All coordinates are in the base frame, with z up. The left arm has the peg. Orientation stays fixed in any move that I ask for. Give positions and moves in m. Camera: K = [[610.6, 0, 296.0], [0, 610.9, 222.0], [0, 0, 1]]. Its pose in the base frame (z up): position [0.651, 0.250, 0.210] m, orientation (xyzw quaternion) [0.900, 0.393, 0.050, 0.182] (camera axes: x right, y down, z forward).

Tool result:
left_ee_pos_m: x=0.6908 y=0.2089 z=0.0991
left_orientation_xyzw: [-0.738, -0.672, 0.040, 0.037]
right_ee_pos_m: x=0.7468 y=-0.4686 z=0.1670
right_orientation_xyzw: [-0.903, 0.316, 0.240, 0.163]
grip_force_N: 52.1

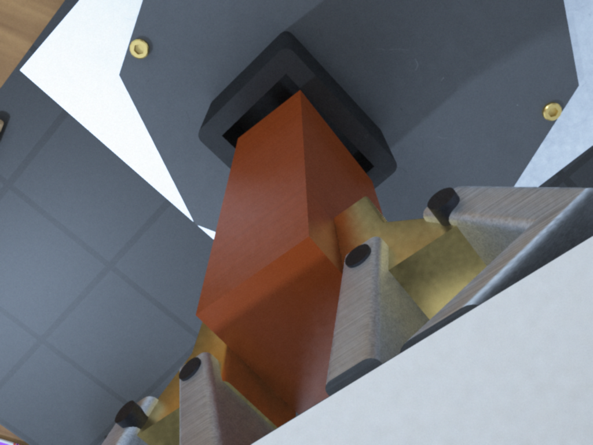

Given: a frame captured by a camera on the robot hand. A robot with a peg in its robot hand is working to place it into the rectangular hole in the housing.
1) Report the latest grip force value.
52.1 N
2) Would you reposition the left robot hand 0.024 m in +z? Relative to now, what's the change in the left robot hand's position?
x=0.0000 y=0.0000 z=0.0240
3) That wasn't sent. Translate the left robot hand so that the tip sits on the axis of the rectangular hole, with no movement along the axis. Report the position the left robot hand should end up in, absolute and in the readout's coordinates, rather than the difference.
x=0.6880 y=0.2086 z=0.0994
